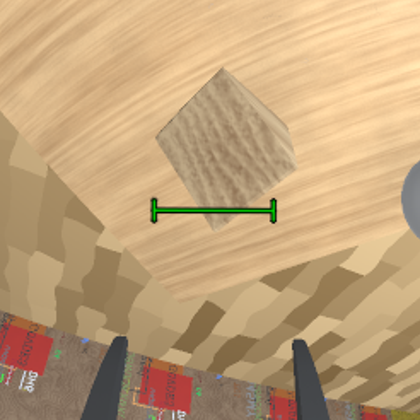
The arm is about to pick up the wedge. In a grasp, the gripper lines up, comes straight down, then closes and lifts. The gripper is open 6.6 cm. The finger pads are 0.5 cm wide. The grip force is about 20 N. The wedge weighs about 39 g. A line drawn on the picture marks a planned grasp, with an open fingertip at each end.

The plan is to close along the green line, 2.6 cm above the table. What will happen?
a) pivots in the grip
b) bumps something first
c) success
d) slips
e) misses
d
